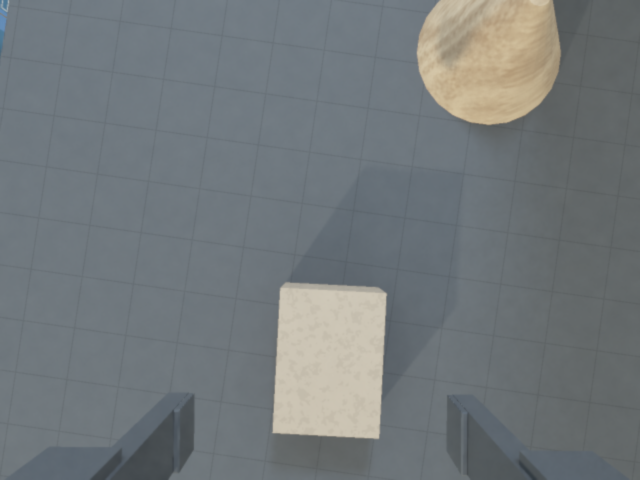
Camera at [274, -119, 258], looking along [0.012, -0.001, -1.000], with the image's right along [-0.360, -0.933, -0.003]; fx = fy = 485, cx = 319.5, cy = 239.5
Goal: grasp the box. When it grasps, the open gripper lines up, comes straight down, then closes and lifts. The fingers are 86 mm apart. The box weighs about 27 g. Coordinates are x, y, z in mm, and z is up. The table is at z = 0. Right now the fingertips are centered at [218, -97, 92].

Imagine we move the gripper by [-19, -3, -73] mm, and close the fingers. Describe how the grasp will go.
It's held firmly, and lifts cleanly.

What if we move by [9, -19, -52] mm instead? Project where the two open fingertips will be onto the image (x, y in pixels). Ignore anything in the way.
[257, 345] and [449, 347]

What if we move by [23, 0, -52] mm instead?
[206, 331] and [398, 332]

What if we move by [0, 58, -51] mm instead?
[103, 426] and [296, 427]

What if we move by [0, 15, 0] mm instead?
[153, 436] and [405, 438]

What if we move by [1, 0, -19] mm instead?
[206, 399] and [432, 401]

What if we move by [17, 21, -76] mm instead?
[183, 349] and [355, 350]

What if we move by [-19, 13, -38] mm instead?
[206, 441] and [411, 442]

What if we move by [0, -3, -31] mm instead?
[222, 390] and [434, 392]
